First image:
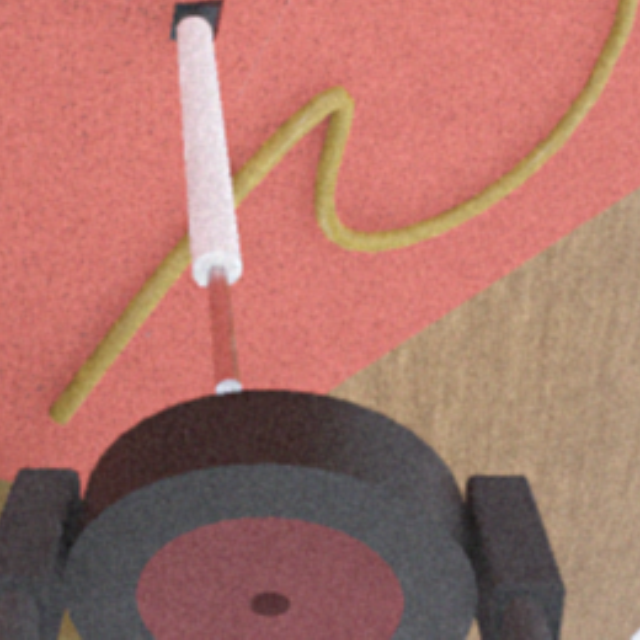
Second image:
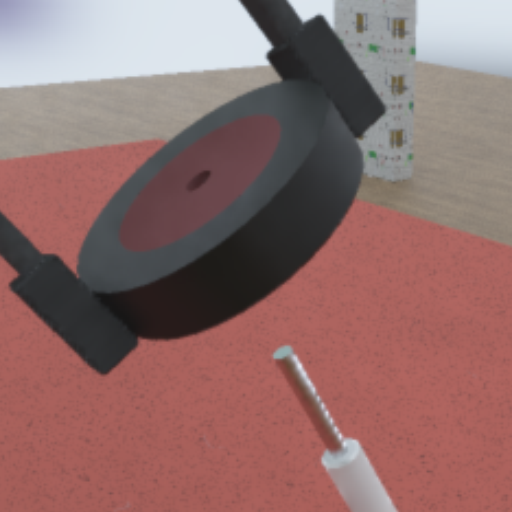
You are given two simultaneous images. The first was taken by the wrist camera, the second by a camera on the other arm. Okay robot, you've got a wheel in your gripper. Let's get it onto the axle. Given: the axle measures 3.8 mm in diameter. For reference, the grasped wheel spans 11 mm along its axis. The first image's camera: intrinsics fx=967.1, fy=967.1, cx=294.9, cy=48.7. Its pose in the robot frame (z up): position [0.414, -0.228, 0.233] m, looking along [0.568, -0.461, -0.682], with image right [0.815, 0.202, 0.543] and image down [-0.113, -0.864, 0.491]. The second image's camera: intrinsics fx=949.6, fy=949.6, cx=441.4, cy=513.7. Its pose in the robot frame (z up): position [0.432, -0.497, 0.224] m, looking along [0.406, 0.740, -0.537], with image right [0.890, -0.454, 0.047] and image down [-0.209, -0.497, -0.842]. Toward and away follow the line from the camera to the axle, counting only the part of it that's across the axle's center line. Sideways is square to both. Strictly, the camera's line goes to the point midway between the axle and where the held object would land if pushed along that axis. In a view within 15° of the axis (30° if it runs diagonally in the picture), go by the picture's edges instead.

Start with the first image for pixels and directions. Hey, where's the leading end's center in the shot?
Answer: [273, 520]
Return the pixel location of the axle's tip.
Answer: [228, 389]
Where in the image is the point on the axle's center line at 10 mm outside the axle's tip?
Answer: [234, 445]
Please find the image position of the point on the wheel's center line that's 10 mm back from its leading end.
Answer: [270, 594]
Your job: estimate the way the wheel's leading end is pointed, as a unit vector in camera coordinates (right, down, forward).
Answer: [0.02, -0.47, 0.88]
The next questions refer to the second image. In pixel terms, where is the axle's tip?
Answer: [282, 352]
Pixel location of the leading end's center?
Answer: [240, 234]
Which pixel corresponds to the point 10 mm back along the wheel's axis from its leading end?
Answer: [202, 187]
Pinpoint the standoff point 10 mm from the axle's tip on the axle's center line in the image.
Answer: [256, 308]
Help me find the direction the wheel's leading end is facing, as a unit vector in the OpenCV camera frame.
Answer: [0.47, 0.57, 0.68]
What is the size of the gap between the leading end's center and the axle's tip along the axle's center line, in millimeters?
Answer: 22
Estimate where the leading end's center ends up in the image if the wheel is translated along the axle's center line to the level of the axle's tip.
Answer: [298, 338]
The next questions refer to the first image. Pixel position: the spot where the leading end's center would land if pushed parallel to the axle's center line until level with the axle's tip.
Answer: [256, 385]
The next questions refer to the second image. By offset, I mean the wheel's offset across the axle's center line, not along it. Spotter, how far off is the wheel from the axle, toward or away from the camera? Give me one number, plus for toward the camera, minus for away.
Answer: -1 mm
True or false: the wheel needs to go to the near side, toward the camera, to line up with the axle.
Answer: True
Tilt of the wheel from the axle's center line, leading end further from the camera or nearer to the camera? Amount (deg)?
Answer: 1° further
